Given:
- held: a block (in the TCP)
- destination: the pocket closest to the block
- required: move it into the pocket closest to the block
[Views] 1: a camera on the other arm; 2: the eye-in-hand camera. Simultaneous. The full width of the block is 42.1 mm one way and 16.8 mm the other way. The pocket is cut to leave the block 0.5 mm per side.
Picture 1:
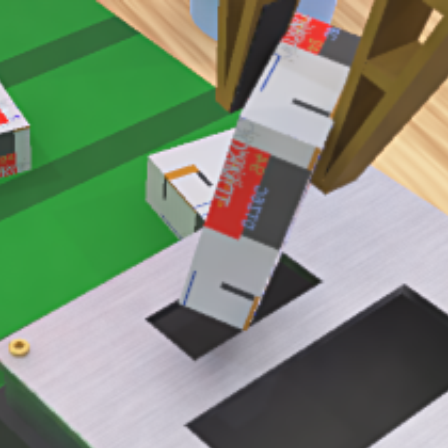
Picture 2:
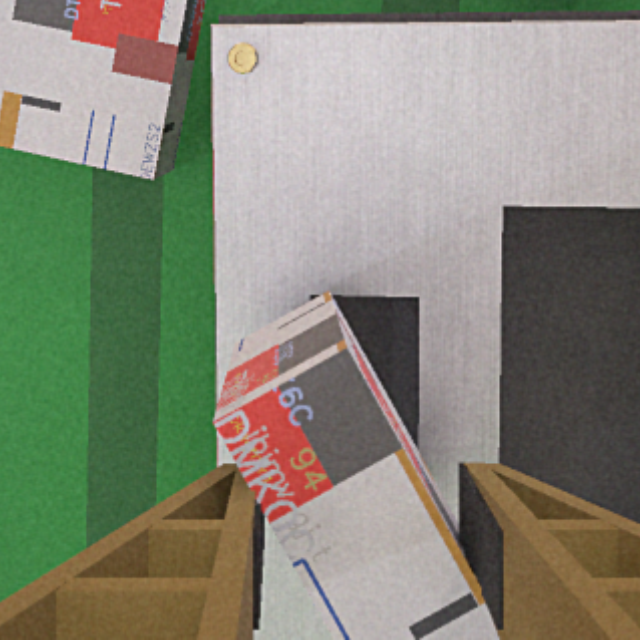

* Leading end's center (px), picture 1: (239, 261)
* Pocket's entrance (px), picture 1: (235, 300)
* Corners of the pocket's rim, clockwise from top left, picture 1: (144, 318), (272, 244), (323, 281), (194, 361)
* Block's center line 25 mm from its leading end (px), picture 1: (270, 177)
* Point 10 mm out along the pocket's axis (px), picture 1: (240, 268)
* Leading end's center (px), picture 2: (347, 434)
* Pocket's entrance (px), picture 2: (364, 424)
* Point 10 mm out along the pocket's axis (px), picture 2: (360, 446)
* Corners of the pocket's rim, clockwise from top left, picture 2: (309, 294), (419, 297), (418, 551), (311, 546)
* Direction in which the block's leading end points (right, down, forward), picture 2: [0.00, 0.00, 1.00]
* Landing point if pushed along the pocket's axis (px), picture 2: (351, 413)
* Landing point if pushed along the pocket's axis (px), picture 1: (234, 292)
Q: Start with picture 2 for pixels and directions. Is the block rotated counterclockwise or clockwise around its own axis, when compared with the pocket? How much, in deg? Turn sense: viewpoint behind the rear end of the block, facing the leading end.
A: 29 deg counterclockwise
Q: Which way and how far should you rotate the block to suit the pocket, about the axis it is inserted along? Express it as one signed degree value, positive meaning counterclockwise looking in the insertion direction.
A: -29°
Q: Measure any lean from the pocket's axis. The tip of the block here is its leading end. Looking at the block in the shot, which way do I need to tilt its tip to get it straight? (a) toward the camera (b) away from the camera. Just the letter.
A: a
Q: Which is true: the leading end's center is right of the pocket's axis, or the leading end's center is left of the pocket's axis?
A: Left
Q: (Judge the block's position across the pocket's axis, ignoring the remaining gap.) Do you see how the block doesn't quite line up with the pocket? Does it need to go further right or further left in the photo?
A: It needs to go further right.
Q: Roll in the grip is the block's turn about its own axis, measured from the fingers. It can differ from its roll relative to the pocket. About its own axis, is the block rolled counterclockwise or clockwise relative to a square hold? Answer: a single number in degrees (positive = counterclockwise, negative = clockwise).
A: +29
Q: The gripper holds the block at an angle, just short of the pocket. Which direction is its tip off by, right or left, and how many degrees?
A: Left, 6 degrees
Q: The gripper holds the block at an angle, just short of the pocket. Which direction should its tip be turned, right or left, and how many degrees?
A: Right, 6 degrees
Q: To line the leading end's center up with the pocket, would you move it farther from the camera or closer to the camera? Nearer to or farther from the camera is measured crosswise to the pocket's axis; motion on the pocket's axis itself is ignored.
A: Farther
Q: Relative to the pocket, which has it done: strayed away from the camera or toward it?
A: toward
